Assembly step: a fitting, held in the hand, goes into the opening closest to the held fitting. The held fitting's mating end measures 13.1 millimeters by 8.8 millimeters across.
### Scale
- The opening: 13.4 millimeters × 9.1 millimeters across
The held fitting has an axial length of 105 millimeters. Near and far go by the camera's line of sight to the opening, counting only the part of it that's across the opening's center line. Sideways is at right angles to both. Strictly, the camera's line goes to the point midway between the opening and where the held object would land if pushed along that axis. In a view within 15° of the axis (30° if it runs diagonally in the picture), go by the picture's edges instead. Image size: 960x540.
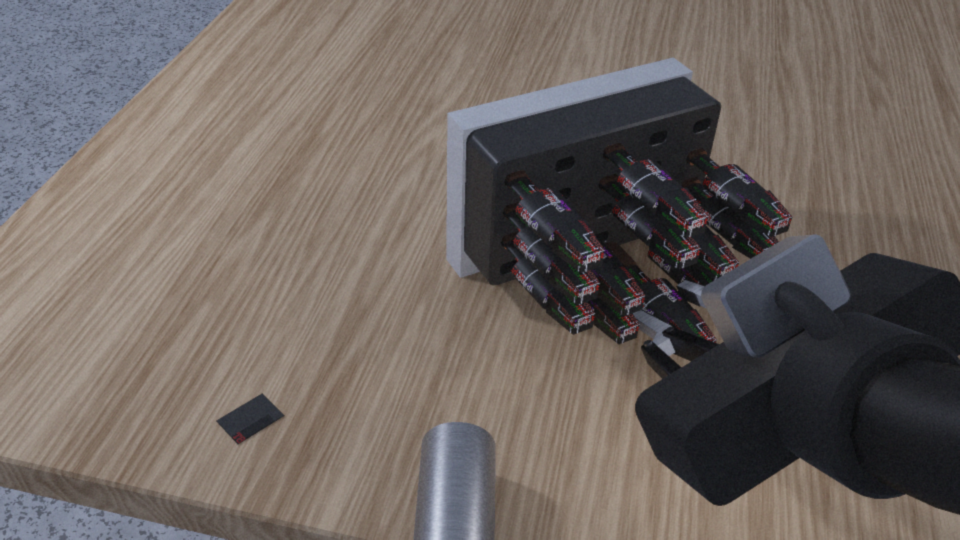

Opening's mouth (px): (600, 238)
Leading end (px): (606, 246)
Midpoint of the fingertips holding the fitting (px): (660, 303)
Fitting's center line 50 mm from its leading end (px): (651, 292)
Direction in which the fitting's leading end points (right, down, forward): [-0.46, -0.59, 0.66]
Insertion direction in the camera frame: [-0.46, -0.59, 0.66]
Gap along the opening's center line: 8 mm
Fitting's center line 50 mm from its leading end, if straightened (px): (651, 292)
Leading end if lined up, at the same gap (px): (606, 245)
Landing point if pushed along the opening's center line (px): (600, 240)
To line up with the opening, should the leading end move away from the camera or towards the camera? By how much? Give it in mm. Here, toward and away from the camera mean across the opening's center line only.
Towards, 1 mm
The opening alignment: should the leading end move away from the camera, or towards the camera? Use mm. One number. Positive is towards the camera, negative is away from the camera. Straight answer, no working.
+1
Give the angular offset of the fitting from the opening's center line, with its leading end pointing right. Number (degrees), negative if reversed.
0
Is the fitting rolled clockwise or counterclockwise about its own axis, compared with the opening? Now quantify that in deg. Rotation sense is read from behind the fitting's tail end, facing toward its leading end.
0 degrees
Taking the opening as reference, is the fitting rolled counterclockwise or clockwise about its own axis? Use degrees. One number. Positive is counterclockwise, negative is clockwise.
0
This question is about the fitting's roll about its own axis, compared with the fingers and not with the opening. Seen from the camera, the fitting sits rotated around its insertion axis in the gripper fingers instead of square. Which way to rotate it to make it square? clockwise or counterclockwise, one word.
counterclockwise
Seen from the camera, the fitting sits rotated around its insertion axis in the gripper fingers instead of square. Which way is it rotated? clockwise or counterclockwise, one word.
clockwise
